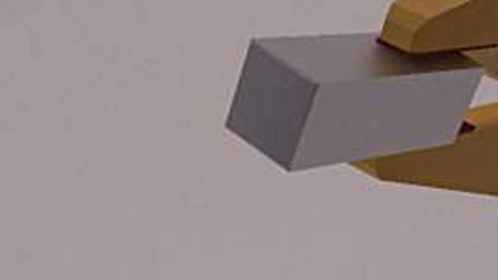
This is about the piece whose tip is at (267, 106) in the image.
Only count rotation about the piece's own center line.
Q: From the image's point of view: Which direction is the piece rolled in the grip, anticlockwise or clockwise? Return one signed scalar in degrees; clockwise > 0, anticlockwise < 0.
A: 5

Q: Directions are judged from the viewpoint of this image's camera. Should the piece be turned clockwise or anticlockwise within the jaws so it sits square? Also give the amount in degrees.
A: 5 degrees anticlockwise

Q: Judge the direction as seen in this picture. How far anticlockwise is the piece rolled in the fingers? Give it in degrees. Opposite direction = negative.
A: -5

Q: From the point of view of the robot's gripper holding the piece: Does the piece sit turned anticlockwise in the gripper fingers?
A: yes
